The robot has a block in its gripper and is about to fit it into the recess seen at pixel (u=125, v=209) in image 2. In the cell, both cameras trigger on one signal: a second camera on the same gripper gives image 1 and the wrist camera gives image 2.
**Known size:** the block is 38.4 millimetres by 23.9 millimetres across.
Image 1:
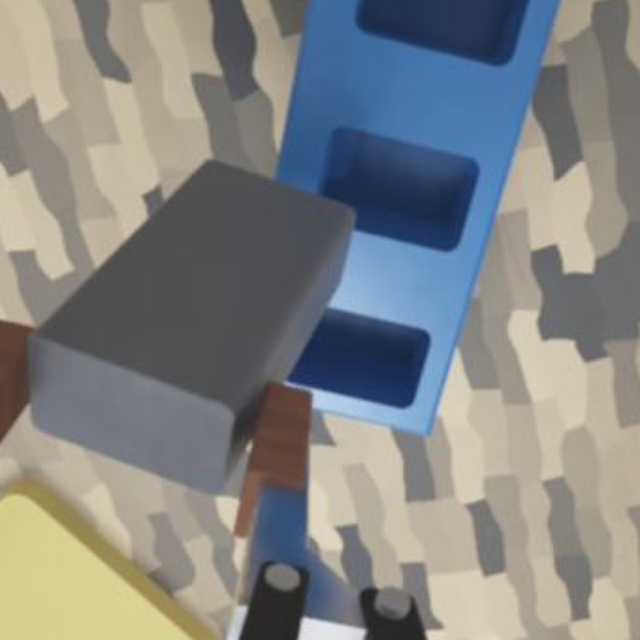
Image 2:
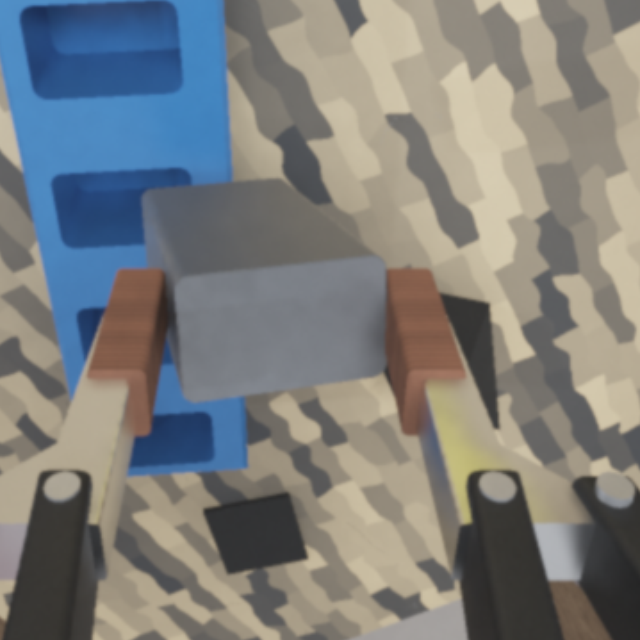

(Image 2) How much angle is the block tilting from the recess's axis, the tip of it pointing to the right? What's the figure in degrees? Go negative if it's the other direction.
-7
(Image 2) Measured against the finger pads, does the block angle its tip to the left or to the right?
left
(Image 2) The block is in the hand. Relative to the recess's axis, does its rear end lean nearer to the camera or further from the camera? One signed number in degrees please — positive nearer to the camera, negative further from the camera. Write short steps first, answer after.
Tip at (217, 227)
50 mm back along its center line: (258, 288)
If it were straight, that would be at (221, 355)
The difference has a component of 60.2 px nearer to the camera
At about 3.77 px/mm, that's 60.2 / 3.77 = 16.0 mm
Its rear end leans asin(16.0 / 50) = 19° that way, so its tip points further from the camera
=> +19
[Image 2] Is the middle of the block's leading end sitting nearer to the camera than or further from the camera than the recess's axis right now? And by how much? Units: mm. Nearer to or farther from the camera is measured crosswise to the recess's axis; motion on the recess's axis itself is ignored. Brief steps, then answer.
Tip at (217, 227), recess at (125, 209)
Gap along the axis ≈ 27.1 mm
Pushed straight in, it lands at (216, 176)
Its miss has a component of 38.6 px nearer to the camera
Scale that way ≈ 2.93 px/mm
Offset = 38.6 / 2.93 = 13.2 mm
=> nearer, 13.2 mm
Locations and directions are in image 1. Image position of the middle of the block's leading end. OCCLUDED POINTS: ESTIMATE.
(273, 224)
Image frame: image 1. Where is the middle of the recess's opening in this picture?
(395, 191)
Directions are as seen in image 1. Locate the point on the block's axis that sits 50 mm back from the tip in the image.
(182, 345)
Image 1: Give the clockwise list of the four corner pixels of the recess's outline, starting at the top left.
(331, 123), (483, 160), (456, 255), (311, 220)
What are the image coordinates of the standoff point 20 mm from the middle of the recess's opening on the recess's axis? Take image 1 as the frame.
(394, 207)
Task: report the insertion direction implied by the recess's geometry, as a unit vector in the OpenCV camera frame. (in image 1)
[0.05, -0.40, 0.92]
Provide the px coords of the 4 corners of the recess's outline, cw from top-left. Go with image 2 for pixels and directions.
(48, 174), (190, 166), (196, 241), (63, 249)
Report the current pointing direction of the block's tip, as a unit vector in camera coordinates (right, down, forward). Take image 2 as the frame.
[-0.22, -0.23, 0.95]
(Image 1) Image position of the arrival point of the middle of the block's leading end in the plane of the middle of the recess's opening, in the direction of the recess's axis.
(288, 200)
